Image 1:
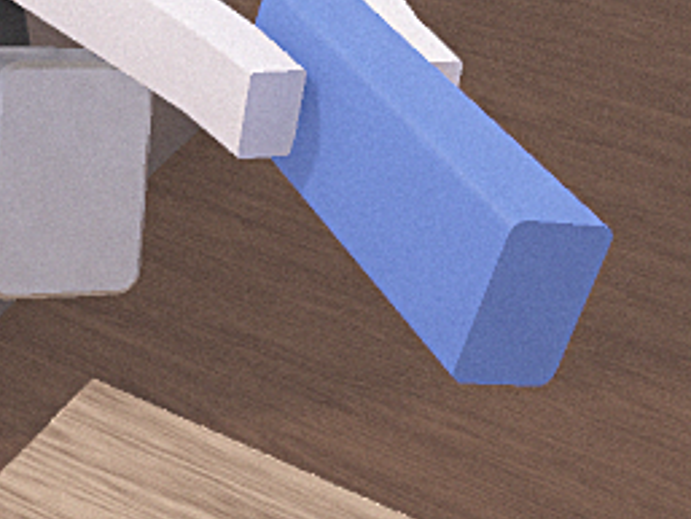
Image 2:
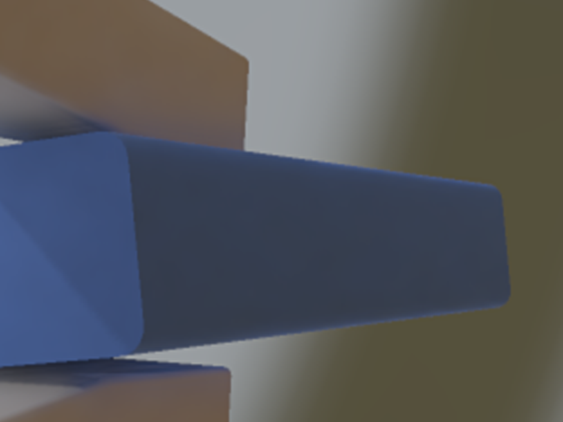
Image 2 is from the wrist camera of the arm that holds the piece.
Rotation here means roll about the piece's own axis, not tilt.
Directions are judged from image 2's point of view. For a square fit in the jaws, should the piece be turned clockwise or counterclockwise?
Clockwise
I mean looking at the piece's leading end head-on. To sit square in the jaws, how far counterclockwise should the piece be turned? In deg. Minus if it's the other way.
8
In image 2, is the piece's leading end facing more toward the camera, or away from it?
Away
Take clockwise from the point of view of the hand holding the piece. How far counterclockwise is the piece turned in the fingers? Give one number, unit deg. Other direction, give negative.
8
